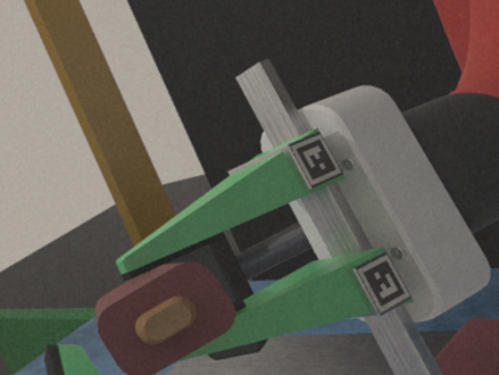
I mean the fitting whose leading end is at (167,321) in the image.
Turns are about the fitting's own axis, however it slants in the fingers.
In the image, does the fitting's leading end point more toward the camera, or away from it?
toward

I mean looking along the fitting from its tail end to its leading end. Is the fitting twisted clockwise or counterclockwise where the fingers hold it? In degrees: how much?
clockwise, 9 degrees

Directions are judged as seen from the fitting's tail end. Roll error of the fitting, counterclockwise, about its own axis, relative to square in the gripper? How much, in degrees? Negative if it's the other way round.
-9
